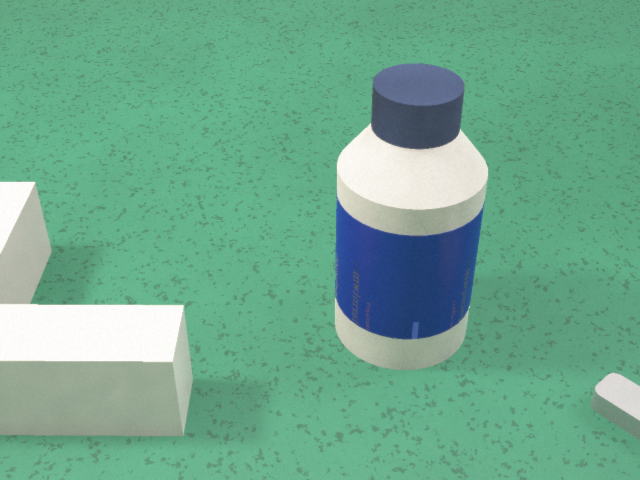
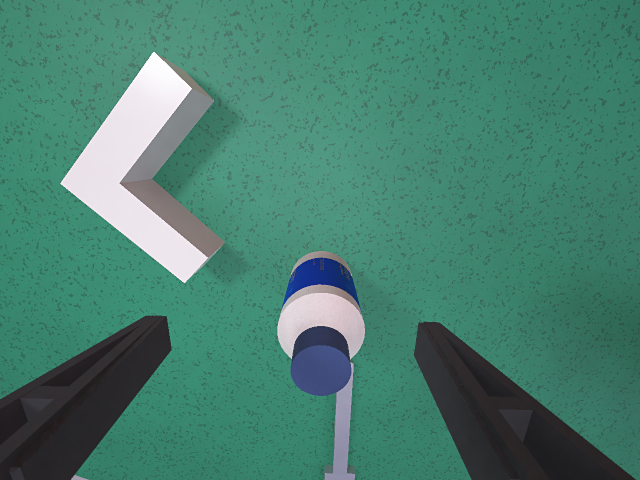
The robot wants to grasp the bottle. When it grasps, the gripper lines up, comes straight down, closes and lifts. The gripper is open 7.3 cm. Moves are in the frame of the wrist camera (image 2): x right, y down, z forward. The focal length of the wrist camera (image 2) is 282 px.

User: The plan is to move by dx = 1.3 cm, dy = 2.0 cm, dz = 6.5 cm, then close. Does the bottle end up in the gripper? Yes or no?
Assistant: Yes

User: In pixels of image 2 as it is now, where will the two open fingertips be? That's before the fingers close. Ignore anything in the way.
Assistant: (259, 329) and (398, 333)

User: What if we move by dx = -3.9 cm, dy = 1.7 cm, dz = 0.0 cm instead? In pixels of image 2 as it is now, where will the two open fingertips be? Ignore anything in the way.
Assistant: (38, 389) and (284, 395)

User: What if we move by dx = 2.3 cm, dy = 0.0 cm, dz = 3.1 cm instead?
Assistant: (267, 308) and (447, 312)

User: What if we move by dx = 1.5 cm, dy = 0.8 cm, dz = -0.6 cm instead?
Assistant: (212, 370) and (476, 376)

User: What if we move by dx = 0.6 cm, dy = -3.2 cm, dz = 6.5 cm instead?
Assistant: (246, 231) and (384, 234)
